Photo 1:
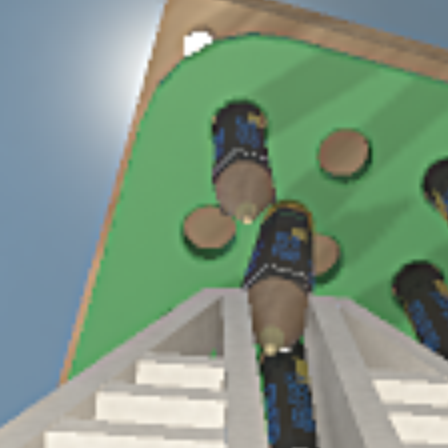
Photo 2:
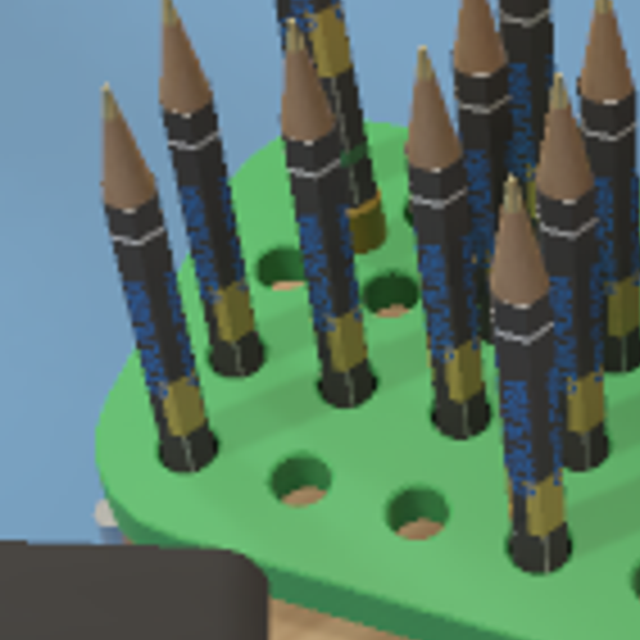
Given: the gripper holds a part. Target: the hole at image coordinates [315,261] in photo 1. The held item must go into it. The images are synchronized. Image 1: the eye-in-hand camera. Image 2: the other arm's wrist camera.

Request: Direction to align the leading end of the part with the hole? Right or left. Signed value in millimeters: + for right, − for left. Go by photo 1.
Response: 4.2
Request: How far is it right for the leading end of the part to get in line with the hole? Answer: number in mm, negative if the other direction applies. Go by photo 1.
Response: 4.2
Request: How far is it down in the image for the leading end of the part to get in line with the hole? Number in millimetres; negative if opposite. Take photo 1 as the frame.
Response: 6.4
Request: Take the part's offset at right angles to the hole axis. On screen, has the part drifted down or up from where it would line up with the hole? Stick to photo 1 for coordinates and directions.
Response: Up
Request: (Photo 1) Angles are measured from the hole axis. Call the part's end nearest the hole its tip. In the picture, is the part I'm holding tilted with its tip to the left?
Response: No
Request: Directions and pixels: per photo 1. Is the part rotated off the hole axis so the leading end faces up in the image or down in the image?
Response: down
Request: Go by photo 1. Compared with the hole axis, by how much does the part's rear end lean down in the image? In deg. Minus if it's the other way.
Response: -6
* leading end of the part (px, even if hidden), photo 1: (288, 224)
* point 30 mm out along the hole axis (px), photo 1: (330, 316)
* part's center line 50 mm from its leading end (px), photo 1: (281, 273)
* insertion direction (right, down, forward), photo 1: [-0.11, -0.09, 0.99]
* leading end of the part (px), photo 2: (362, 240)
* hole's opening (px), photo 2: (390, 293)
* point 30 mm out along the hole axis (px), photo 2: (370, 142)
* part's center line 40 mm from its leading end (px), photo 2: (318, 13)
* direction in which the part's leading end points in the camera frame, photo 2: [0.15, 0.81, 0.57]
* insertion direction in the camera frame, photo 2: [0.11, 0.75, 0.66]
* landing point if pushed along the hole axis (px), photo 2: (364, 257)
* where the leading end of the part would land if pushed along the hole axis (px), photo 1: (287, 219)
